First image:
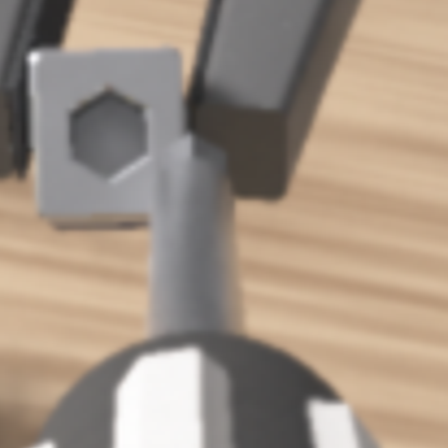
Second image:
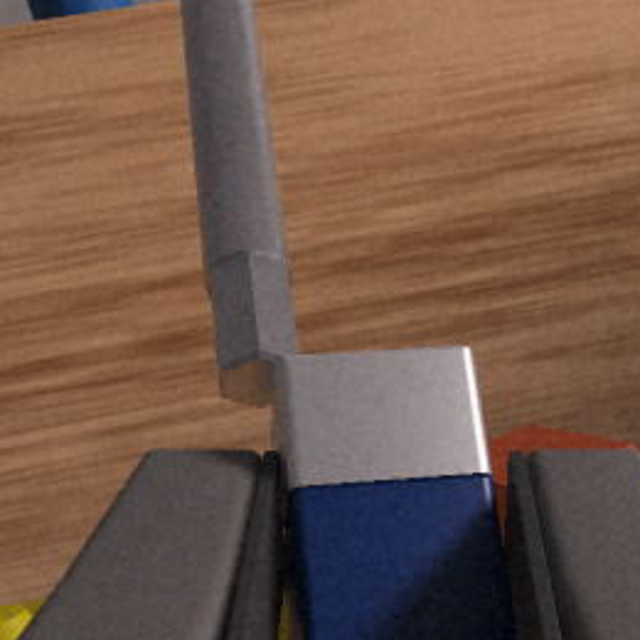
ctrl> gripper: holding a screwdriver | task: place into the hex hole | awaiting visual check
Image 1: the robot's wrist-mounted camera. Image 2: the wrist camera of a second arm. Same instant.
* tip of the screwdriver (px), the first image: (191, 172)
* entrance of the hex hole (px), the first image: (108, 133)
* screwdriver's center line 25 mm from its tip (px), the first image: (193, 245)
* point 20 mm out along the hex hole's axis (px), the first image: (99, 112)
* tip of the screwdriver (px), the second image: (260, 384)
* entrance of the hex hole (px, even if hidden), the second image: (366, 392)
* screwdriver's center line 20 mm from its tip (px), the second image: (238, 190)
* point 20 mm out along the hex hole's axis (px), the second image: (335, 142)
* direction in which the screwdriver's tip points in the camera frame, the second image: [0.14, 0.80, -0.58]
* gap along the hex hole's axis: 3 mm
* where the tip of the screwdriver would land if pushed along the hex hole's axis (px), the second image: (263, 419)
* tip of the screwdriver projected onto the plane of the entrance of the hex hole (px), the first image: (191, 174)

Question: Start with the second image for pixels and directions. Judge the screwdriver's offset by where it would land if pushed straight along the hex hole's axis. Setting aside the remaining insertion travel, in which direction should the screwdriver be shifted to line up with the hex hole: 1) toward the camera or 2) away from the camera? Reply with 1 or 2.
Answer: 1

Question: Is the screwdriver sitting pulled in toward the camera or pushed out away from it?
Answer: Pushed out away from the camera, 3 mm.

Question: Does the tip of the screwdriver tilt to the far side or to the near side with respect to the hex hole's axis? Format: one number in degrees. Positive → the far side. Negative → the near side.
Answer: -15.6

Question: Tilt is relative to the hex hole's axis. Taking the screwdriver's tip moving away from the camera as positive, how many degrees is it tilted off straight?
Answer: -15.6°

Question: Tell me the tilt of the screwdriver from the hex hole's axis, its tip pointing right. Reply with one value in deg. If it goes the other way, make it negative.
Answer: +1.5
